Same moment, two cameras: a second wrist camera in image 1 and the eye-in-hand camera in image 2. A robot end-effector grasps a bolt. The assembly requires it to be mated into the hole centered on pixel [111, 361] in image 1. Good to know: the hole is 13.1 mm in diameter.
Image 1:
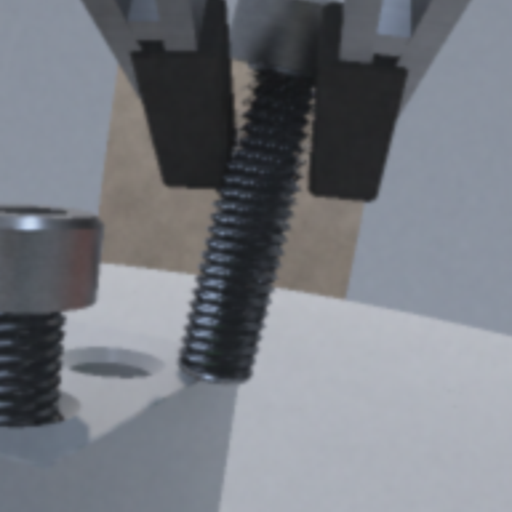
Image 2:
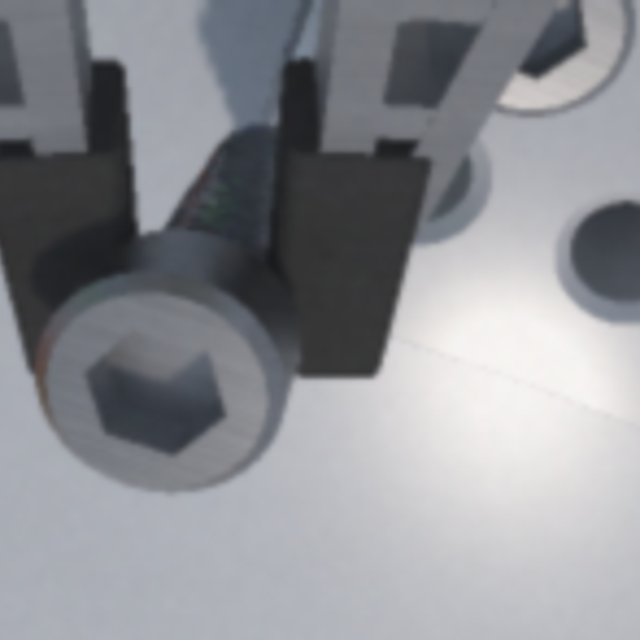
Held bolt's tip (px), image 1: (213, 371)
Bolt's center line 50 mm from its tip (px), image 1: (296, 45)
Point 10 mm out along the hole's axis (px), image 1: (117, 298)
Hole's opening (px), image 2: (412, 177)
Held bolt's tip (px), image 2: (263, 173)
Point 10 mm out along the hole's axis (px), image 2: (415, 209)
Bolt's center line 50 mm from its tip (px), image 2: (173, 356)
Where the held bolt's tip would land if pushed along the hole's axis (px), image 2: (264, 171)
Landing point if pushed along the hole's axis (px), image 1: (213, 375)
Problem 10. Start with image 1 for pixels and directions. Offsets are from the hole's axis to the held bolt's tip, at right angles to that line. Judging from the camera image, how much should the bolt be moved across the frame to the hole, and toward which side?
15.6 mm toward the left
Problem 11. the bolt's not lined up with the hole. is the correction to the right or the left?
to the left
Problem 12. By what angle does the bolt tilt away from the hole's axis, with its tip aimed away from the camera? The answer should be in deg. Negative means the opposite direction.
+4.0
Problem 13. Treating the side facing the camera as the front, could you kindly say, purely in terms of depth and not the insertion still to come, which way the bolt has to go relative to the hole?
Toward the back
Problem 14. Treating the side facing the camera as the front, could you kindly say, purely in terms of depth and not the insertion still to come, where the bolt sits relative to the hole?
In front of it
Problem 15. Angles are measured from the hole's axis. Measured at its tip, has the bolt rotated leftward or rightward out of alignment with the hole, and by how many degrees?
Leftward, 4.4°
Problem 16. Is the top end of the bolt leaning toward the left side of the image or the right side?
Right side
